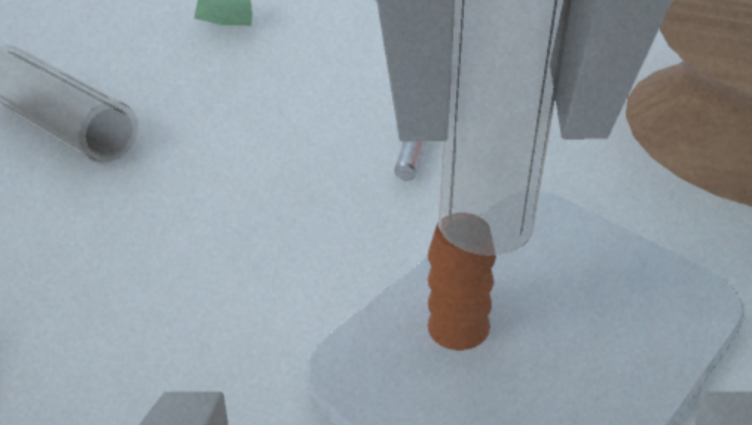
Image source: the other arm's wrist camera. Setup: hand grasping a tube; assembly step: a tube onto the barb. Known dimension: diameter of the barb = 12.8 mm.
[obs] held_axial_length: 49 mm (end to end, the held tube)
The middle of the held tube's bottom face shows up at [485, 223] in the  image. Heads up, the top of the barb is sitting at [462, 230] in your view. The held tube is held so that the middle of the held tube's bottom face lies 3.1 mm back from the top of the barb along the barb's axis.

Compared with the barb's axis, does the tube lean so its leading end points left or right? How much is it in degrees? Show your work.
Leading end at [485, 223]
30 mm back along its center line: [502, 71]
If it were straight, that would be at [496, 71]
The difference has a component of 5.8 px right
At about 6.72 px/mm, that's 5.8 / 6.72 = 0.9 mm
Its upper end leans asin(0.9 / 30) = 2° that way, so its leading end points left
Answer: left, 2°
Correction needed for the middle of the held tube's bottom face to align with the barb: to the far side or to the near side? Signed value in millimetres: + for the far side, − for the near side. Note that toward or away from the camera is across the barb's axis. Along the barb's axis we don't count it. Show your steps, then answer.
Leading end at [485, 223], barb at [462, 230]
Gap along the axis ≈ 3.1 mm
Pushed straight on, it lands at [484, 236]
Its miss has a component of 5.3 px to the near side
Scale that way ≈ 3.7 px/mm
Offset = 5.3 / 3.7 = 1.4 mm
Answer: 1.4
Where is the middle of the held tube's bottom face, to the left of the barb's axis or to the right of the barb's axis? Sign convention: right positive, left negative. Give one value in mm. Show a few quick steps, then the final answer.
Leading end at [485, 223], barb at [462, 230]
Gap along the axis ≈ 3.1 mm
Pushed straight on, it lands at [484, 236]
Its miss has a component of 22.3 px right
Scale that way ≈ 5.58 px/mm
Offset = 22.3 / 5.58 = 4.0 mm
Answer: 4.0
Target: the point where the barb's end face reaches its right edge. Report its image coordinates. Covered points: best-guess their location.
[490, 231]
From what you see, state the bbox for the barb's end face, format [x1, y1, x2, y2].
[435, 212, 490, 249]
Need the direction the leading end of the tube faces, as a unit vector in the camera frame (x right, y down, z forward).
[-0.06, 0.76, 0.65]
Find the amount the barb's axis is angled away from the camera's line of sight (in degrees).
49°
